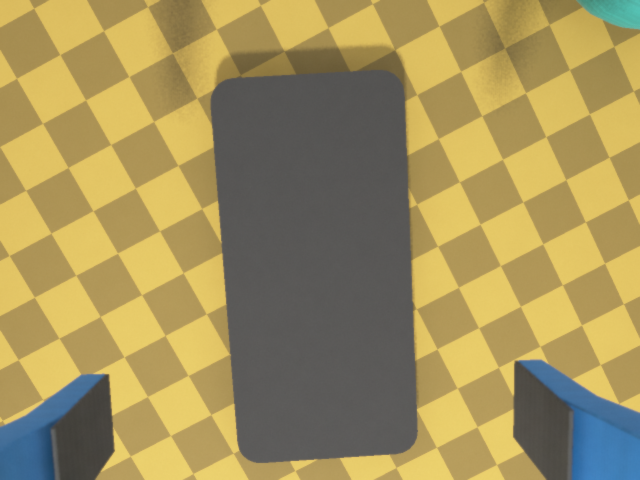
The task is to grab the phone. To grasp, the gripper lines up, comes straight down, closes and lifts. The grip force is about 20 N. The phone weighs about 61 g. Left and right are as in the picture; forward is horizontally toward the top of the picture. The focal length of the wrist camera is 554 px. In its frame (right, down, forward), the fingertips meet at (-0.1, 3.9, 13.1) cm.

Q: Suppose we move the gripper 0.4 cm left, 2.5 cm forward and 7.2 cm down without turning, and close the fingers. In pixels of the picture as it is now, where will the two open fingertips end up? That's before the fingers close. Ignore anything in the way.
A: (169, 261) and (433, 254)

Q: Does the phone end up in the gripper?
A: Yes.
